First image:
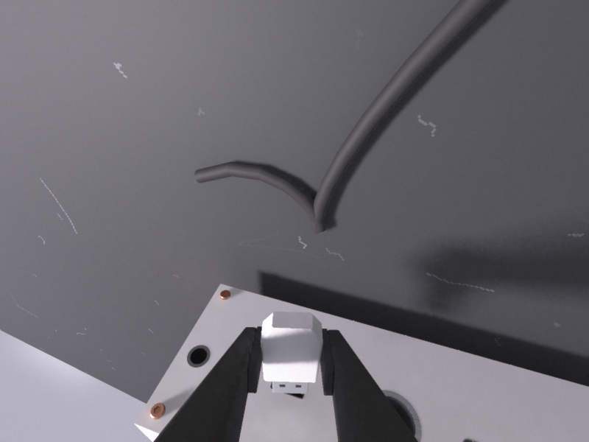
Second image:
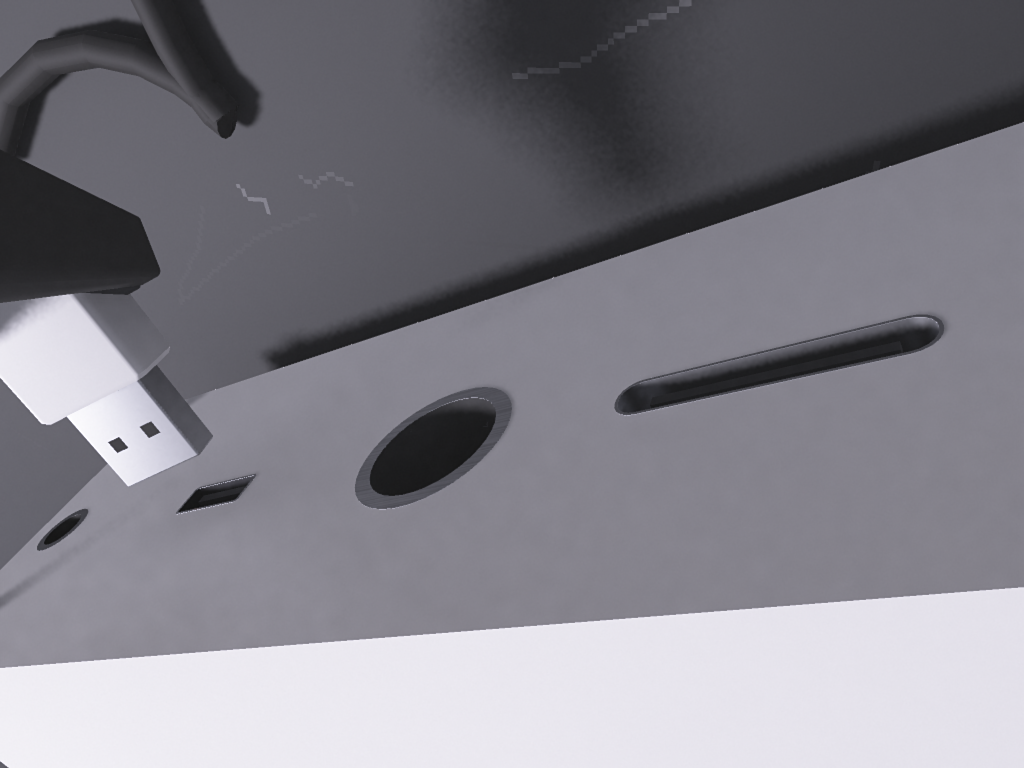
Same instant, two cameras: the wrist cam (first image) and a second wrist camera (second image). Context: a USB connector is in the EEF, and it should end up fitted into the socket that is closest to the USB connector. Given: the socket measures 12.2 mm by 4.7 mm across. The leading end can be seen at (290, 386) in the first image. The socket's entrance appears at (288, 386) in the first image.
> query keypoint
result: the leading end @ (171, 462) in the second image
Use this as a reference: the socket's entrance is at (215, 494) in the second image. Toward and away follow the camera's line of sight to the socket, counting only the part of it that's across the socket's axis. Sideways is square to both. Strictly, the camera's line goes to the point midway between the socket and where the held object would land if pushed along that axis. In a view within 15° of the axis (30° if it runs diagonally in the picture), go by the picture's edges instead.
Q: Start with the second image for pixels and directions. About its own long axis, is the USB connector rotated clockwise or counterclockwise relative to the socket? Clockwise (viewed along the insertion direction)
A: Counterclockwise
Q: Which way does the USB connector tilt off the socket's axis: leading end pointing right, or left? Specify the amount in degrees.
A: Left, 1 degree
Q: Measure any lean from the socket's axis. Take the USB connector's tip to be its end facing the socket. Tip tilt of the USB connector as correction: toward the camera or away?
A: As correction, the tip should be tilted 2° away from the camera.
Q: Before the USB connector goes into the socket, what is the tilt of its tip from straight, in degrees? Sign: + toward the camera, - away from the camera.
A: +2°
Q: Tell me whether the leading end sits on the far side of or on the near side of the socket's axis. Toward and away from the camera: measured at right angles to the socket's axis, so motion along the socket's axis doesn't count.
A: Near side
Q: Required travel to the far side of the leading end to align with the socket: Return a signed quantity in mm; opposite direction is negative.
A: 2.7
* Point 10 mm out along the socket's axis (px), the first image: (288, 375)
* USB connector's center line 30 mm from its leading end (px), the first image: (291, 339)
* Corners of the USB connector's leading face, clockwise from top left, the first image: (273, 379), (307, 380), (307, 394), (272, 392)
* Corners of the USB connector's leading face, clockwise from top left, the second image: (145, 468), (215, 436), (200, 455), (128, 488)
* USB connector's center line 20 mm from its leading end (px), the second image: (64, 334)
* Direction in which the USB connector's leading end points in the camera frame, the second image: [0.47, 0.79, 0.39]
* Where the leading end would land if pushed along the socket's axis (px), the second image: (211, 506)
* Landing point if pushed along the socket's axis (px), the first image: (289, 395)
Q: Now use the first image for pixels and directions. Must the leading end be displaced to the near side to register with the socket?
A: No
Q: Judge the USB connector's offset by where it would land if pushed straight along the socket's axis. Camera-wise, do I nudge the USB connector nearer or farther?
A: farther
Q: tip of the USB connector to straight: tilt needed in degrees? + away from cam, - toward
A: +3°
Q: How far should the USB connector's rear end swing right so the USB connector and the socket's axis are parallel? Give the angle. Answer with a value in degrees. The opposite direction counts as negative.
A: 1
